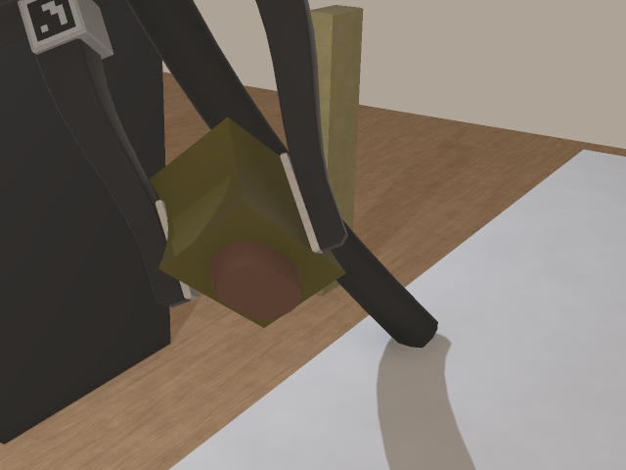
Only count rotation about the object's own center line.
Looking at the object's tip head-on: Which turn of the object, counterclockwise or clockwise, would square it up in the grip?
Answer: Clockwise
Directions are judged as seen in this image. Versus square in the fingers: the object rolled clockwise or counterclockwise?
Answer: Counterclockwise
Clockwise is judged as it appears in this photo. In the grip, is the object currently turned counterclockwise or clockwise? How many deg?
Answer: 21° counterclockwise
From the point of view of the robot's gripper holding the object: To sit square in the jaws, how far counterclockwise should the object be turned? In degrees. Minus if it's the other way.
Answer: 21
